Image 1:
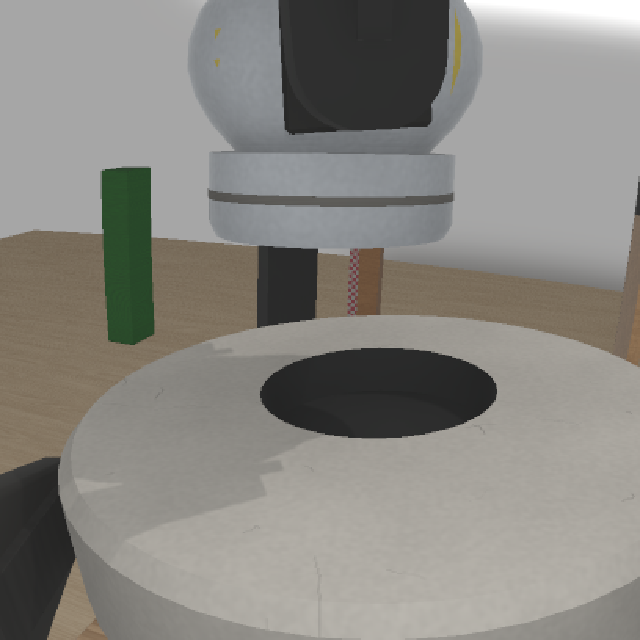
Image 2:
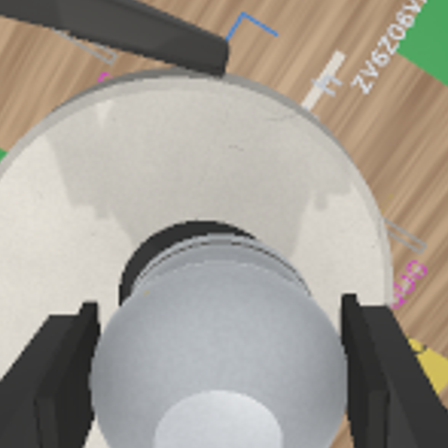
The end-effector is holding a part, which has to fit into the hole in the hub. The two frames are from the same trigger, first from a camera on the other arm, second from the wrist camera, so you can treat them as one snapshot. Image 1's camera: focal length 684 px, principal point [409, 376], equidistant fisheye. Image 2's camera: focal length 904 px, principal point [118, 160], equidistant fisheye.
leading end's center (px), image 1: [330, 230]
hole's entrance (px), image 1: [378, 385]
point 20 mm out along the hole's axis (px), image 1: [376, 229]
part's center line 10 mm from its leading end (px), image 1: [332, 149]
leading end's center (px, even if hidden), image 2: [220, 318]
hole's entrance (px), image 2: [202, 300]
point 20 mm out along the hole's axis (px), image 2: [197, 347]
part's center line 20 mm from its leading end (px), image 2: [219, 381]
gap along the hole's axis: 19.6 mm
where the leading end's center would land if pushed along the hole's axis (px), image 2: [222, 275]
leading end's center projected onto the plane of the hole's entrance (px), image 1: [335, 380]
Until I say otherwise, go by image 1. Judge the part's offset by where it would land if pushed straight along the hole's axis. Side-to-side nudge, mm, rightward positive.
5.6 mm
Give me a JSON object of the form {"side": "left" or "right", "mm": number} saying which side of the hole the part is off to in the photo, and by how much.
{"side": "left", "mm": 5.6}
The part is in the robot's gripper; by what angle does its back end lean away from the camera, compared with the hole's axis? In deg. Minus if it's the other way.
+1
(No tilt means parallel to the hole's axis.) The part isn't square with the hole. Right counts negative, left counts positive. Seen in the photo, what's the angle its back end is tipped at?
-2°
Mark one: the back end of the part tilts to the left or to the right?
right
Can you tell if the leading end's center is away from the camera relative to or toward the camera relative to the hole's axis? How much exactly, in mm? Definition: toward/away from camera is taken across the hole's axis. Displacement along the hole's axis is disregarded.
away, 2.2 mm
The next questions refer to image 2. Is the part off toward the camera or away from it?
toward
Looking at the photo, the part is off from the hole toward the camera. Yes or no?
Yes
